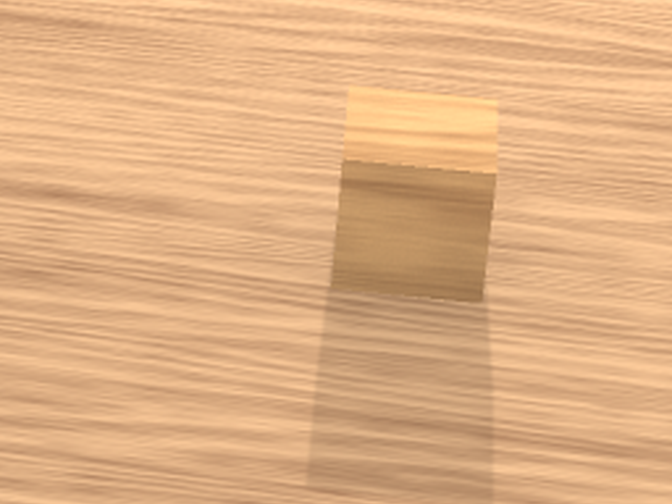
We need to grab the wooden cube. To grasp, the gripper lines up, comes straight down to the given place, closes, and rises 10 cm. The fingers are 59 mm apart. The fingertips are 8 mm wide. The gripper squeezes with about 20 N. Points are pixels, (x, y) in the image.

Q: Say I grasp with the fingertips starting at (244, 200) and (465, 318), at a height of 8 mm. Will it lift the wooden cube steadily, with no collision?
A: No.
